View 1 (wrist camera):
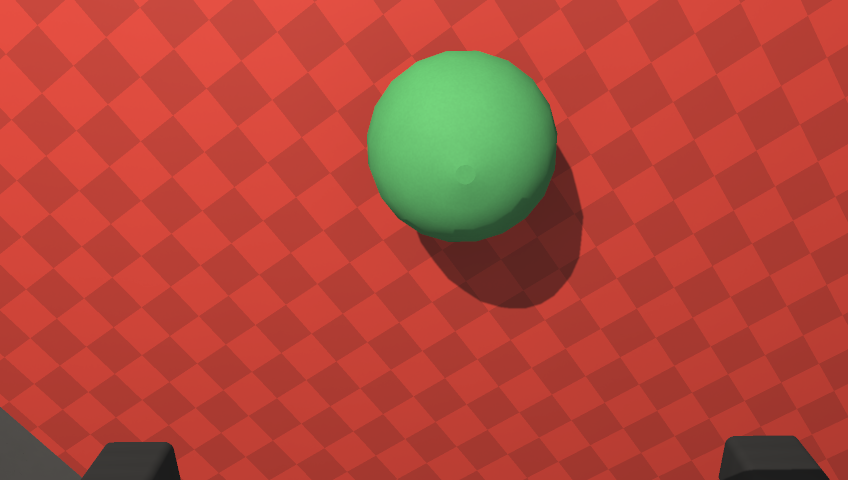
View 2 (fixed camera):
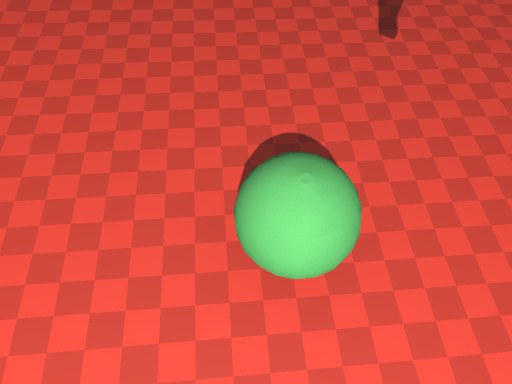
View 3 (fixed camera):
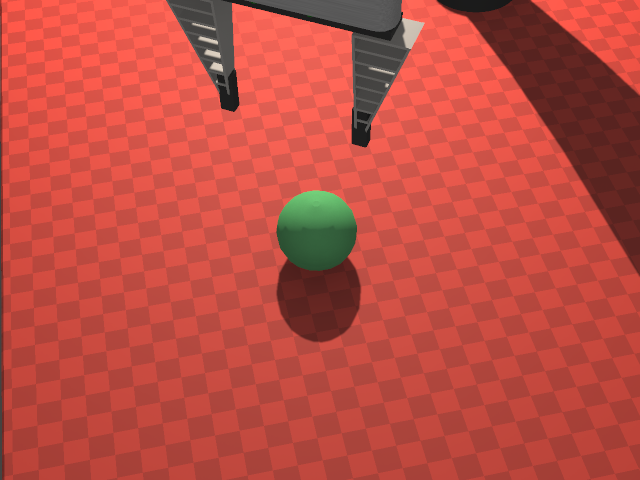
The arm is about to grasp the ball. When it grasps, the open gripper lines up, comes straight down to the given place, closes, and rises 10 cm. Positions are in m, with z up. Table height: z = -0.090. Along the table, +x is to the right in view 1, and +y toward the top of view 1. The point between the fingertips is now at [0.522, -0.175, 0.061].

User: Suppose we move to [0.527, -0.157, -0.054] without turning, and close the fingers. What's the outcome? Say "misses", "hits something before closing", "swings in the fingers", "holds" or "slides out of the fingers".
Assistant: holds

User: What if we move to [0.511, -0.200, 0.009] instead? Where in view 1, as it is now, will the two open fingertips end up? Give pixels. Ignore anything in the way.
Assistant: [232, 391] and [563, 387]

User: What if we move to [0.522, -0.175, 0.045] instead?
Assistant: [213, 397] and [680, 391]
